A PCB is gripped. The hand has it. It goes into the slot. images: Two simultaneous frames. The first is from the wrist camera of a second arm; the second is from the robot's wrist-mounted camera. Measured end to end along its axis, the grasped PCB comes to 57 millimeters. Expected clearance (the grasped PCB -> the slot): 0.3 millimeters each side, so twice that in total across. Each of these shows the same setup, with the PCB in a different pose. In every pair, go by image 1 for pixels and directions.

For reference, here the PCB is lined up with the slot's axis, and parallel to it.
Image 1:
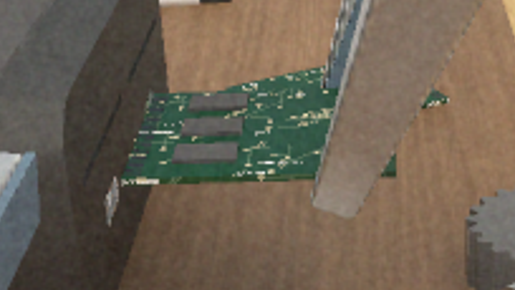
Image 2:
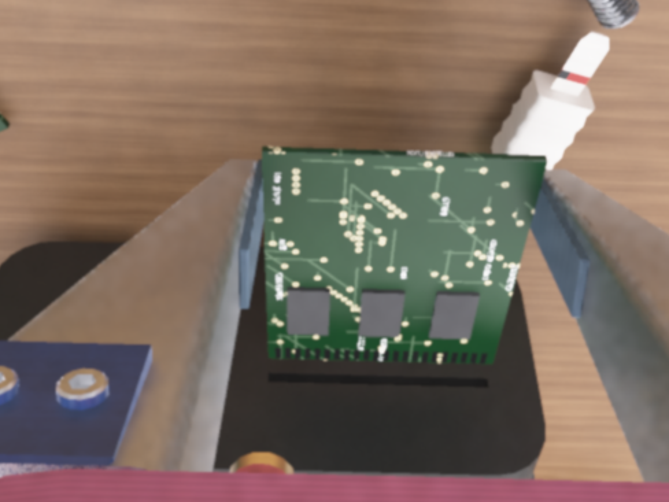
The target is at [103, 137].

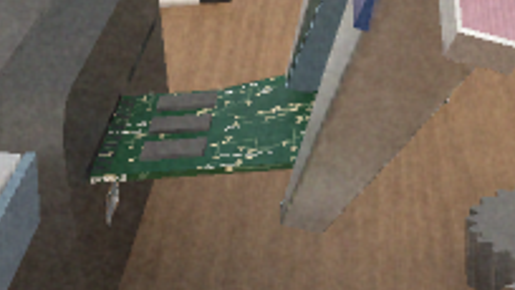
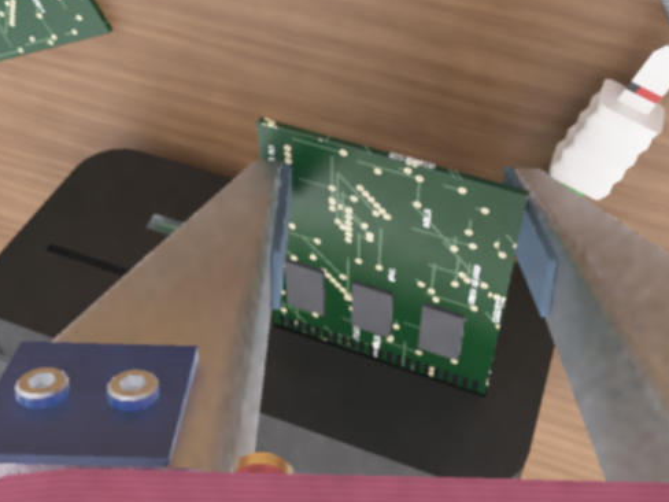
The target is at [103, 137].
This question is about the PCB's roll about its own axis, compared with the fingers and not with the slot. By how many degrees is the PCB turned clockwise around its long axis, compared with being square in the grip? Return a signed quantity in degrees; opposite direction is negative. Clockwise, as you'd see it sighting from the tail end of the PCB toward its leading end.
21.7
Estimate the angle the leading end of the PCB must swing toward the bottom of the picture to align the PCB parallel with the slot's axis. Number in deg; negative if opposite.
-2.4
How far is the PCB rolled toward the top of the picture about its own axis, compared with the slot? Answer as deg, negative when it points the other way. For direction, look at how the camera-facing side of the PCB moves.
1.5
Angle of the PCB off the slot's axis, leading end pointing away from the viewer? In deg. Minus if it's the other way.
-0.6
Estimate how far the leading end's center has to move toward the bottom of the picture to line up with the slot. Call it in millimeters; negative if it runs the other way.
0
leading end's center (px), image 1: [106, 136]

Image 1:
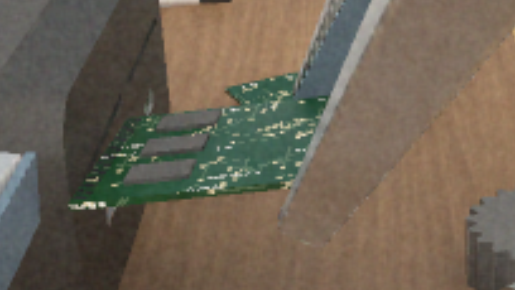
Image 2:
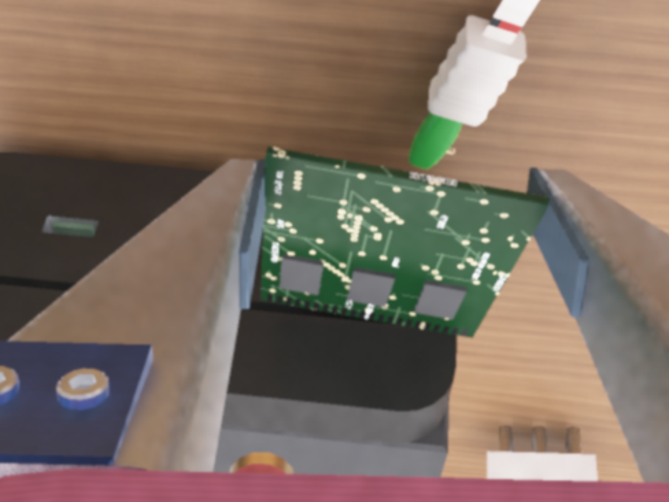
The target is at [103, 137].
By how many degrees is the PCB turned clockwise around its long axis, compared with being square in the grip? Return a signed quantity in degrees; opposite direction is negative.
8.0
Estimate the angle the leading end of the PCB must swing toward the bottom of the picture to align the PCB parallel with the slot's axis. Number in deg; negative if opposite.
-4.4
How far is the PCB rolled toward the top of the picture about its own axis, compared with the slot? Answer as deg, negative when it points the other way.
2.6
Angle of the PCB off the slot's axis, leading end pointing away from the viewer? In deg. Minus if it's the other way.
7.0
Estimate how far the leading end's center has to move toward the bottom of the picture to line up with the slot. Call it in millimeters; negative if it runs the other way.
-5
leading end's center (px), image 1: [100, 161]

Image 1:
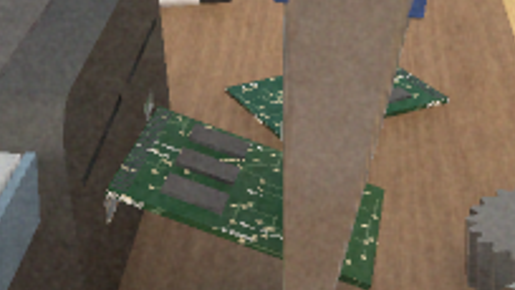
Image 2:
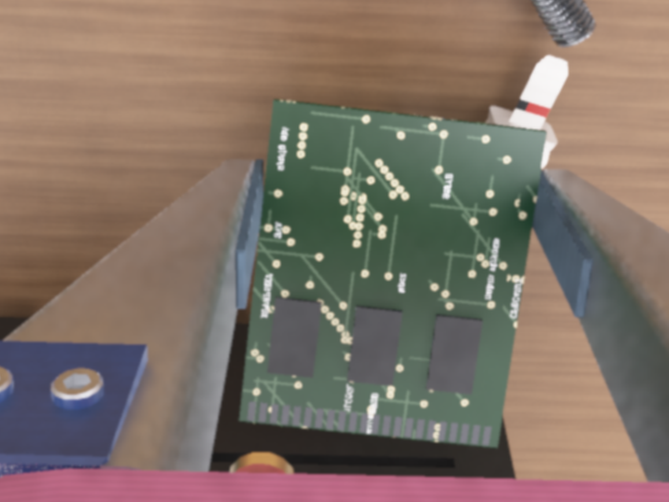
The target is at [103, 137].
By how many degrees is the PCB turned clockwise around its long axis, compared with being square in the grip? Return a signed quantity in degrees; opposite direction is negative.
0.1
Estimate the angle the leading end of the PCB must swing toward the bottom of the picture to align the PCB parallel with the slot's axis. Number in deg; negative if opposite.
22.0
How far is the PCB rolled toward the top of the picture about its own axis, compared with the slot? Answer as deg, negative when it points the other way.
1.0
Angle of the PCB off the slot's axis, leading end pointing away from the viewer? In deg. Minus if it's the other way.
-4.9
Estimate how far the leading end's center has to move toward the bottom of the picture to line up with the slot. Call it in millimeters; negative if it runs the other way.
-2
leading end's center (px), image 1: [133, 147]

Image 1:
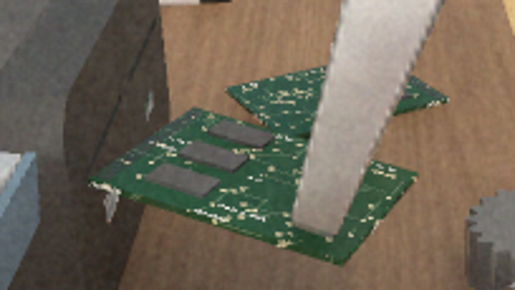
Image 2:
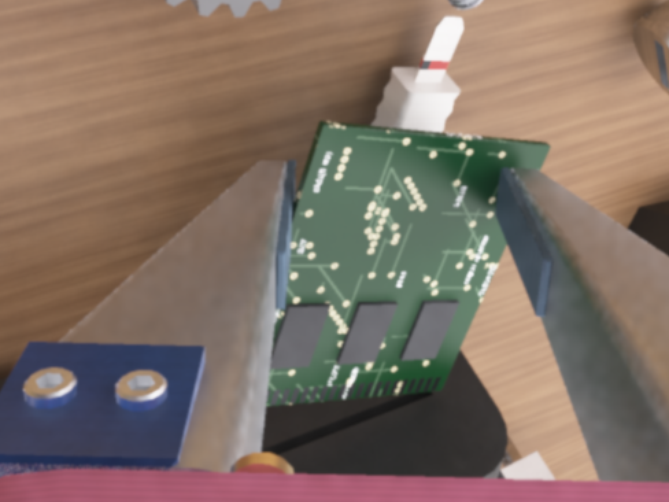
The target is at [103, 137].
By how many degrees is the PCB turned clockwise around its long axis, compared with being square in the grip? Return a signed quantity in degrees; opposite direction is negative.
-25.0
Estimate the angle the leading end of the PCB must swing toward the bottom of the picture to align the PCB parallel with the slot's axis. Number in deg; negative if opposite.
17.0
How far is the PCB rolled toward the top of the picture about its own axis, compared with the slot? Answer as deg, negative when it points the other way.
1.9
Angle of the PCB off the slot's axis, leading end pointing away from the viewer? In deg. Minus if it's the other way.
15.7
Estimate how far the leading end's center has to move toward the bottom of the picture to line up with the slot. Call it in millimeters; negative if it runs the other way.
-2
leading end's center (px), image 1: [143, 143]
